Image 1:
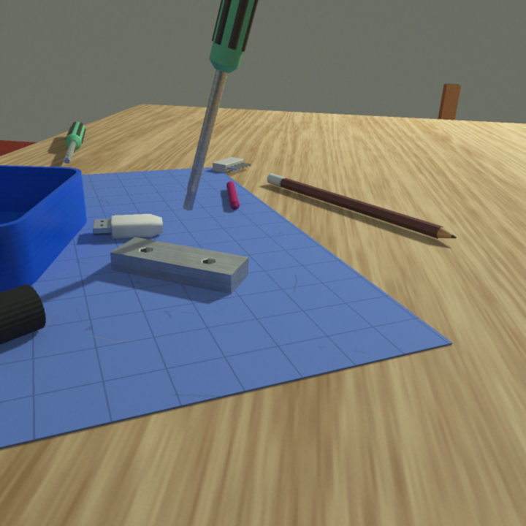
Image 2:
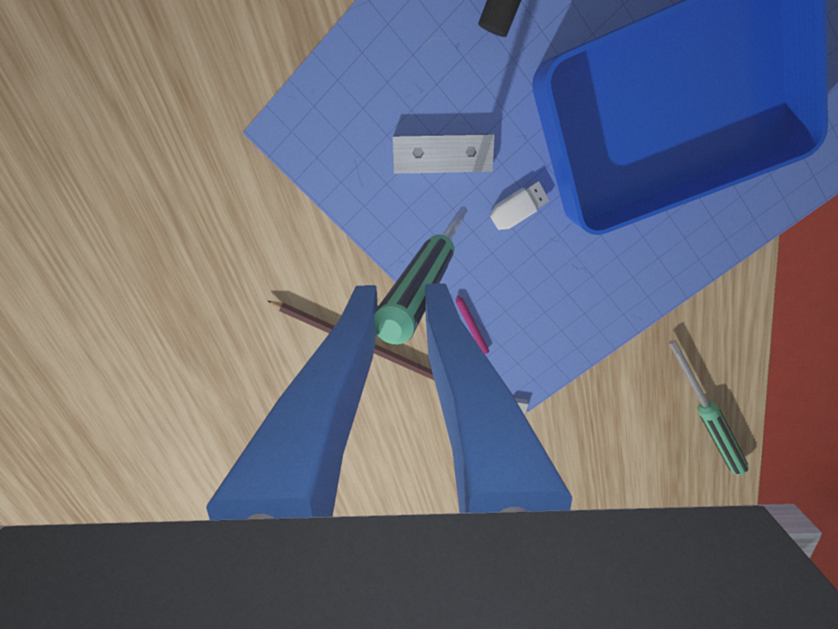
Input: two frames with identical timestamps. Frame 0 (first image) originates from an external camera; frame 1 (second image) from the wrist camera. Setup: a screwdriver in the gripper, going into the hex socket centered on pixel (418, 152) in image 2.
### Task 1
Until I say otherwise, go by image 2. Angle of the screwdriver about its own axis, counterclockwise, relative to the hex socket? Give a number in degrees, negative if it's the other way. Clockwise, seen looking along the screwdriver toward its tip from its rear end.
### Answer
0
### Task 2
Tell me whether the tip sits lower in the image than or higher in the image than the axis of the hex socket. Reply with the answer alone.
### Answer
Lower
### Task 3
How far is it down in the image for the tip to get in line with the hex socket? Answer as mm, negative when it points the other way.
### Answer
-30
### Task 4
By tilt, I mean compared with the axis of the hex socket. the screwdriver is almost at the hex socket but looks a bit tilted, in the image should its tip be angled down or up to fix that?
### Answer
its tip should be angled down.
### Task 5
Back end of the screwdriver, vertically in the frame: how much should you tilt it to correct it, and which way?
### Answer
2°, up
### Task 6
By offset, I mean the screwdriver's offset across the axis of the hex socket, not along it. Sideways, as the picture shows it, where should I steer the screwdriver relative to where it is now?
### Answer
Further left
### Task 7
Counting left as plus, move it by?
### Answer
26 mm
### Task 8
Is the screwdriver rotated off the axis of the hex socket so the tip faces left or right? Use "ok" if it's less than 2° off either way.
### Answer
Right
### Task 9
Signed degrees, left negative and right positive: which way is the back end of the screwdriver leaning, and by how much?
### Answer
-15°
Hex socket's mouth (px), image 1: x=208, y=261
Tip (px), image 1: x=187, y=208
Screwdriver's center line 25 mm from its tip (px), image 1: x=199, y=160
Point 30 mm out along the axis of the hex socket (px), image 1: x=208, y=193
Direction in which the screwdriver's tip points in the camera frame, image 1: [-0.29, 0.85, 0.43]
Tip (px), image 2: x=463, y=210
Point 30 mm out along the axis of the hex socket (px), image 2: x=419, y=158
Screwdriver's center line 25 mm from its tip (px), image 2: x=456, y=221
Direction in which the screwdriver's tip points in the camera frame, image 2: [0.24, -0.45, 0.86]
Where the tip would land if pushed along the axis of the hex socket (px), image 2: x=461, y=206
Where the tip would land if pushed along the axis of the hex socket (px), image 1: x=187, y=229
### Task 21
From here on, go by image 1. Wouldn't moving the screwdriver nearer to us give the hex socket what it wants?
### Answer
Yes
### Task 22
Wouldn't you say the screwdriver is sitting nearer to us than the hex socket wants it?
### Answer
No
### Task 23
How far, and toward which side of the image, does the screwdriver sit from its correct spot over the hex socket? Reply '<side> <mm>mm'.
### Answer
left 9mm
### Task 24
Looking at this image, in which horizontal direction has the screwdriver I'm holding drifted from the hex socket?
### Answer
To the left.
